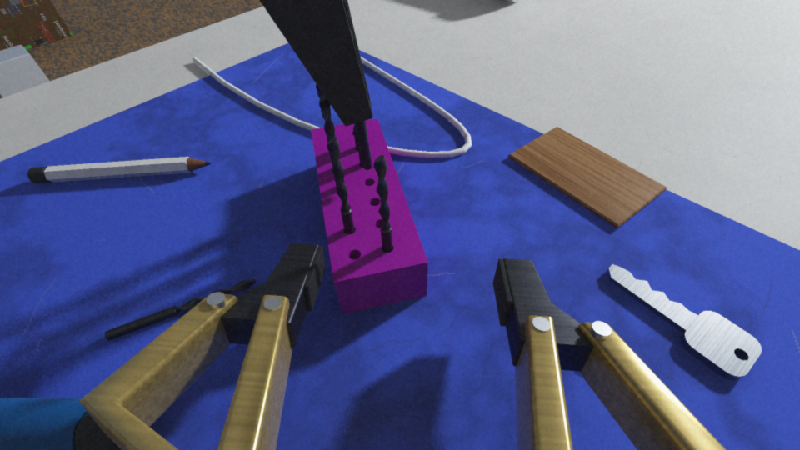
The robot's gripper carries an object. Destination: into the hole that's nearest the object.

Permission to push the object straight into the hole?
Yes. It's lined up and straight, so guide it straight in.
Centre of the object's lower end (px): (367, 167)
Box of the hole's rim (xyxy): [364, 178, 374, 185]
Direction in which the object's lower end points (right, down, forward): [0.07, 0.66, 0.75]
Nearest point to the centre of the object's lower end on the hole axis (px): (367, 167)
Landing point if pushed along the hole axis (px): (369, 182)
